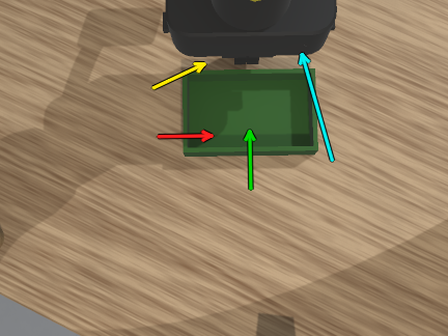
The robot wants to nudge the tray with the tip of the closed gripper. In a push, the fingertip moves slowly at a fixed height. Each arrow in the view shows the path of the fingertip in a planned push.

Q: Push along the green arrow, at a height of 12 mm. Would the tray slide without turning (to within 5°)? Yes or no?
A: Yes
